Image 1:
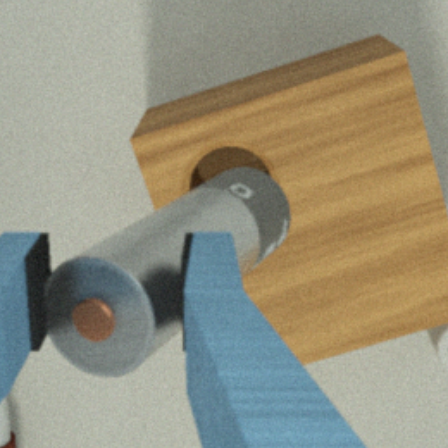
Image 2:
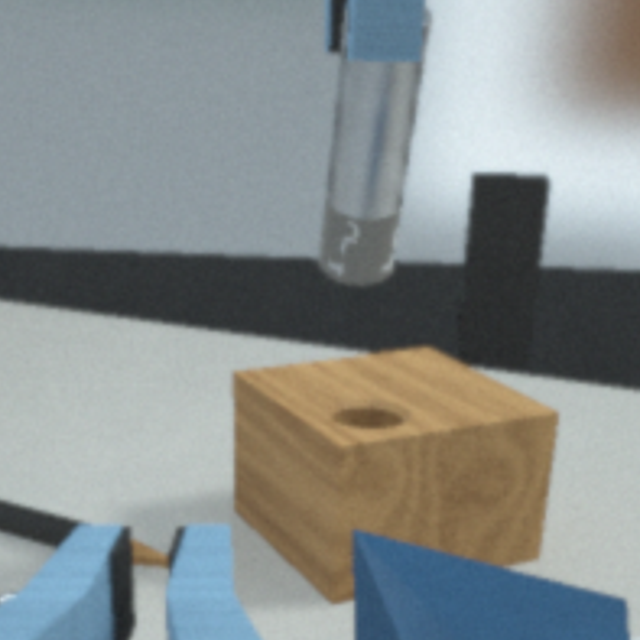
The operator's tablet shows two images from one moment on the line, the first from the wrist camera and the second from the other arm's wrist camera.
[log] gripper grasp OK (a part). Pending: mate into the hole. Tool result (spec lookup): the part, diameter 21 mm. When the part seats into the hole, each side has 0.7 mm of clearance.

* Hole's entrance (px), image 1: [230, 188]
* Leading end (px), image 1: [247, 212]
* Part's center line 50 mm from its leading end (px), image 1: [149, 280]
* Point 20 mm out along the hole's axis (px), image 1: [229, 207]
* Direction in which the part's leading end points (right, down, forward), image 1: [0.36, -0.30, 0.88]
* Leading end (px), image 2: [355, 264]
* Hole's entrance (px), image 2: [367, 413]
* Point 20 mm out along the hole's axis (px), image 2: [371, 348]
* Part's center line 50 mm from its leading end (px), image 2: [378, 92]
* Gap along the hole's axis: 43.2 mm
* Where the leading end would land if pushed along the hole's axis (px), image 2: [348, 409]
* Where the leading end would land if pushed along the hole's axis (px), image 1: [246, 170]
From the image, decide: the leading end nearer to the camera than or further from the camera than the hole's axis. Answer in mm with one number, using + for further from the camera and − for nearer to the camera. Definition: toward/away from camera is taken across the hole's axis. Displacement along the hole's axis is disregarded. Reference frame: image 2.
3.0
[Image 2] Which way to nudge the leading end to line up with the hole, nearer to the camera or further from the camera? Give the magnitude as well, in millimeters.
Nearer, 3.0 mm
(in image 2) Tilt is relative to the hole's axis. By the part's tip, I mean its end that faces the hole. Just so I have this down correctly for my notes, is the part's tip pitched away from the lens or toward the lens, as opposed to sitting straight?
Away
